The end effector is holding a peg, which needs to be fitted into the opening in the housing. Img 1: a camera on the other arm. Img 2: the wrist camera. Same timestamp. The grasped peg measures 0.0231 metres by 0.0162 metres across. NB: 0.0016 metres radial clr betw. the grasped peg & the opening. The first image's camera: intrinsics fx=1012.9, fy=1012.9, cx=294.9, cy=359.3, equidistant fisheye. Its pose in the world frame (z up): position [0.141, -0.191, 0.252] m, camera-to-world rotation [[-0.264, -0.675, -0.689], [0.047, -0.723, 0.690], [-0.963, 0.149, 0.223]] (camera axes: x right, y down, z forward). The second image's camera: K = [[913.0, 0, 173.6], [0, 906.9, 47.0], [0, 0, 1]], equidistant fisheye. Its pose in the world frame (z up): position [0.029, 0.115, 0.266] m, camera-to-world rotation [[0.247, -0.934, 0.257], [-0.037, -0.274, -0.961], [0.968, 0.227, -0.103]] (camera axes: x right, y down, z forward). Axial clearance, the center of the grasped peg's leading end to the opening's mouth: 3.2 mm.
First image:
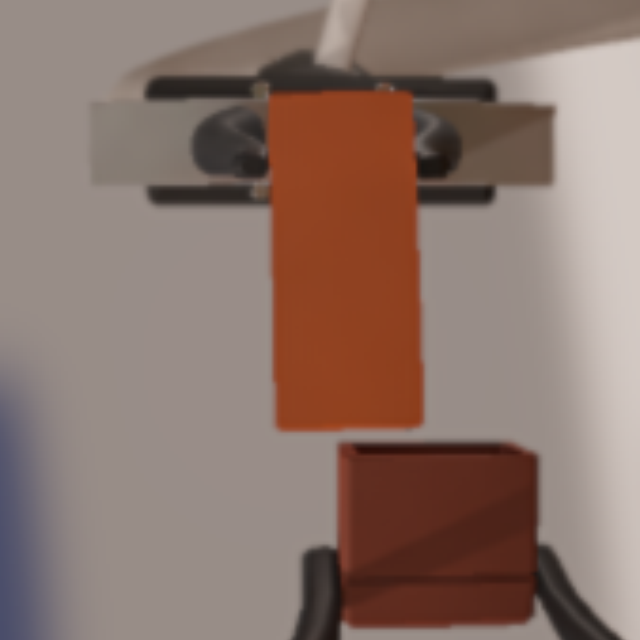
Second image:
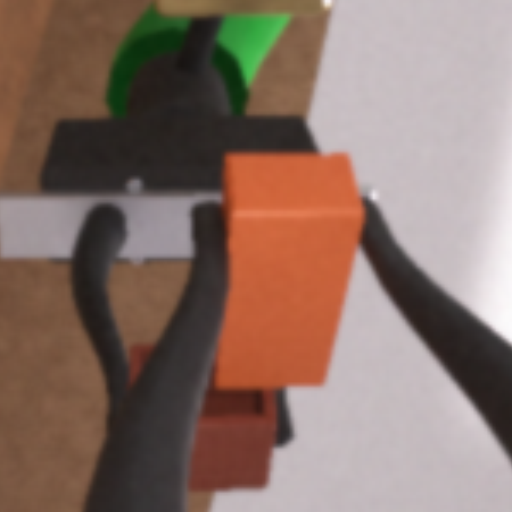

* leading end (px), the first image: [347, 430]
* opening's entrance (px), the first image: [433, 447]
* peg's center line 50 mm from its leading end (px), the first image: [339, 129]
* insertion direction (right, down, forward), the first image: [0.00, 1.00, 0.02]
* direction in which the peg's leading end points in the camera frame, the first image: [0.02, 1.00, -0.08]
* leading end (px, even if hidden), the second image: [266, 359]
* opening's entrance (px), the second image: [200, 382]
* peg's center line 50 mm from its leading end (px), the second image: [291, 197]
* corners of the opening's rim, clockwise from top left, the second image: [140, 350], [257, 347], [265, 414], [139, 417]
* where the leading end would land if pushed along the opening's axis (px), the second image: [266, 369]
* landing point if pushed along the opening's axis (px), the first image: [347, 450]

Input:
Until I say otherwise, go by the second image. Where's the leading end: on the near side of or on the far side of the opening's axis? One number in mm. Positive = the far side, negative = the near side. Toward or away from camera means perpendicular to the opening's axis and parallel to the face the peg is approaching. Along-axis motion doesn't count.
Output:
4.7

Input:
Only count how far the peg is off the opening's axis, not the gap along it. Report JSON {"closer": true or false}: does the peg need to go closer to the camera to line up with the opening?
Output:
{"closer": true}

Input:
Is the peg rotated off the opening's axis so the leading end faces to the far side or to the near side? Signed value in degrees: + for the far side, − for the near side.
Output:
5

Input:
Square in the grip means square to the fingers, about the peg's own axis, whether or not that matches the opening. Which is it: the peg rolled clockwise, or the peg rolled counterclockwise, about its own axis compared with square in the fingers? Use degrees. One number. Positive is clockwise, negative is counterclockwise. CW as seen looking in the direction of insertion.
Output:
0

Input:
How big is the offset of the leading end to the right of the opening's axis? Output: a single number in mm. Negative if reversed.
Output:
14.0

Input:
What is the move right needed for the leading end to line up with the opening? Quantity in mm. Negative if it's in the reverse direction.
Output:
-14.0
